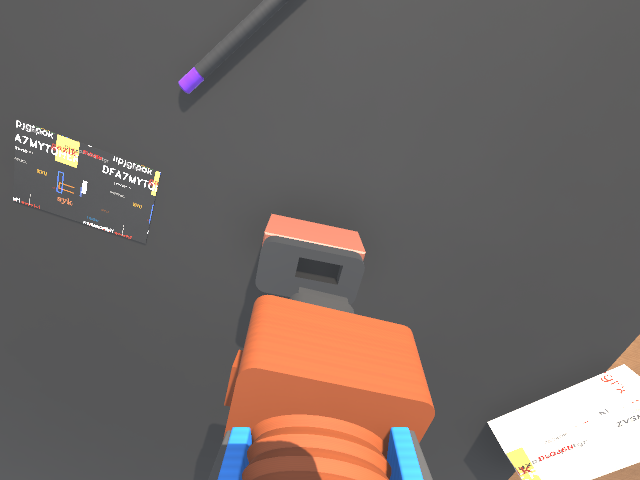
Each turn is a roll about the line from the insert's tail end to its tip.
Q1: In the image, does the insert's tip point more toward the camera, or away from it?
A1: away
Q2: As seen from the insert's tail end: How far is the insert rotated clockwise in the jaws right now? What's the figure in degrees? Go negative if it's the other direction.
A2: 15
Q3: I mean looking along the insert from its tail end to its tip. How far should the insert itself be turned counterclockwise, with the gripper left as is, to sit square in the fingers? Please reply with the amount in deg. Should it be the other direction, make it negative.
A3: 15
